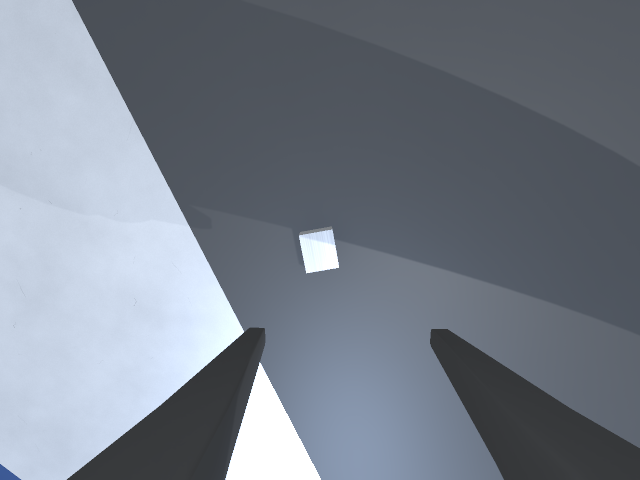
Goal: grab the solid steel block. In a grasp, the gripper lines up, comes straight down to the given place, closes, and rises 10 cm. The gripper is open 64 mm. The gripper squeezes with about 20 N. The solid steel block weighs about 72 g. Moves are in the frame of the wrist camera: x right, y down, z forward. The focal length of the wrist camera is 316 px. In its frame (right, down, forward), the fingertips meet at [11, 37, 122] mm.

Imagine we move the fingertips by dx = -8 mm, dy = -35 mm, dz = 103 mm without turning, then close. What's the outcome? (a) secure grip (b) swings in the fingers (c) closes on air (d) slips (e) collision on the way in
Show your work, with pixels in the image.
Open fingertips: [279, 242] and [369, 243]
Their height above the table: 8 mm
Way in: clear.
The fingers overlap it by 6 mm from their tips.
Width at the pads: 24 mm
Once gripped, the pads press on it about 5° from head-on.
Weight: about 72 g
Center of mass: [319, 249], 5 mm horizontally from the middle of where it's gripped
The pads can hold that.
Answer: a

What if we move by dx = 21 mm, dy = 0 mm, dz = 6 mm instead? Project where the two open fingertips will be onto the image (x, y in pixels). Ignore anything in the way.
[319, 331] and [477, 332]

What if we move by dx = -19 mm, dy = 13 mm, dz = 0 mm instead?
[215, 368] and [380, 369]
